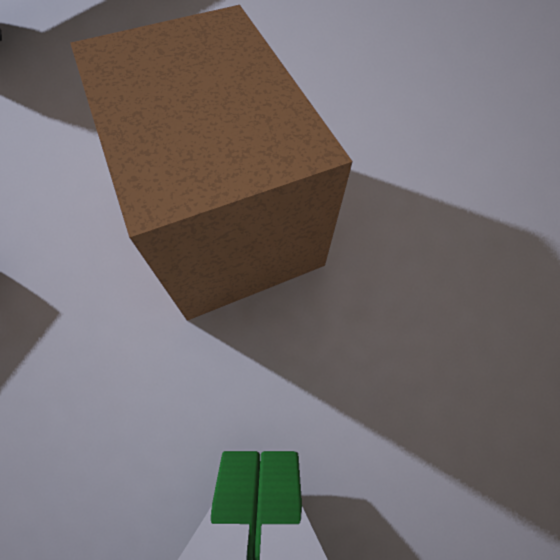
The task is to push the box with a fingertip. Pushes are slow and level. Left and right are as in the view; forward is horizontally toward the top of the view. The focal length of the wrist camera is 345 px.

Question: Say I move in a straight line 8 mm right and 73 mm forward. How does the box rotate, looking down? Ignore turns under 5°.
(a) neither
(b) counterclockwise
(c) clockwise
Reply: b
